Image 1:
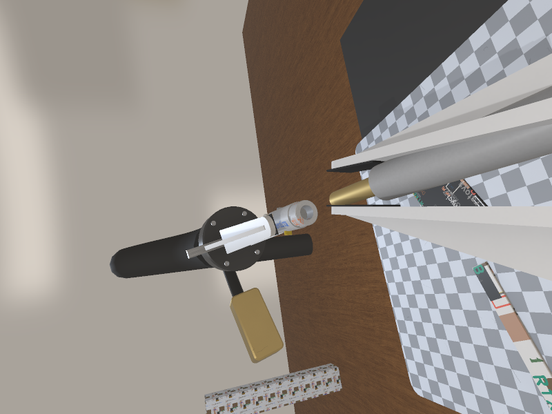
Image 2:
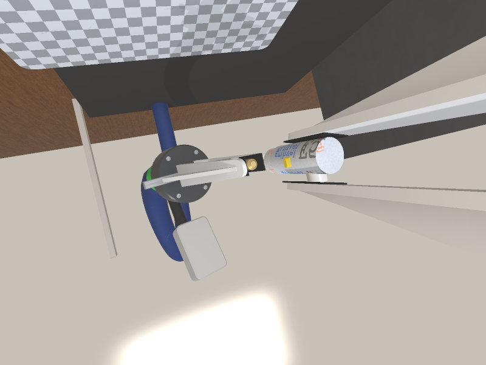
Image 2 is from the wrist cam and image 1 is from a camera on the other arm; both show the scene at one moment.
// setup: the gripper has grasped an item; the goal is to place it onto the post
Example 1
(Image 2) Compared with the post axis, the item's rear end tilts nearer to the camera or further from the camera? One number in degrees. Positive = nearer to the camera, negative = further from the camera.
-1

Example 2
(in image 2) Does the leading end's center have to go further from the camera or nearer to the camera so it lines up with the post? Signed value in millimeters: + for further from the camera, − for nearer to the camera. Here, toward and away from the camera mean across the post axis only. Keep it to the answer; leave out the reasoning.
0.8

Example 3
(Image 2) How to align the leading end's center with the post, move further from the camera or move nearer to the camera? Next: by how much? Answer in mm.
Further, 0.8 mm

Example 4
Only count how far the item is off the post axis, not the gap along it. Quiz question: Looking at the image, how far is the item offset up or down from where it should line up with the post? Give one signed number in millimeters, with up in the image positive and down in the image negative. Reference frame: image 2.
+1.1 mm

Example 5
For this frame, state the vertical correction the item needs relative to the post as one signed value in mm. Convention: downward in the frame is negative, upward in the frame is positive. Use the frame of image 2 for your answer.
-1.1 mm
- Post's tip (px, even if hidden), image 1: [334, 200]
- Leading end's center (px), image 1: [306, 212]
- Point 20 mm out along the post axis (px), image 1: [313, 208]
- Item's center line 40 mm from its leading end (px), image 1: [278, 221]
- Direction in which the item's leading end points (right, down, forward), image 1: [0.39, -0.18, -0.90]
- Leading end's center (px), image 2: [274, 160]
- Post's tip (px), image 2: [253, 164]
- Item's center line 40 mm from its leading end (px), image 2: [319, 156]
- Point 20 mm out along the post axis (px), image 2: [267, 163]
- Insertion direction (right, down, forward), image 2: [-0.41, -0.02, 0.91]
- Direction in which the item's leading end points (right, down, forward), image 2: [-0.42, -0.03, 0.91]
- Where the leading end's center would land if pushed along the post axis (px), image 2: [252, 162]
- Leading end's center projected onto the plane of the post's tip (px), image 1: [336, 201]

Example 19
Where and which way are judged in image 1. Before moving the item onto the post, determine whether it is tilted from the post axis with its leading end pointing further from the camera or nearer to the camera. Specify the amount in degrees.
0 degrees
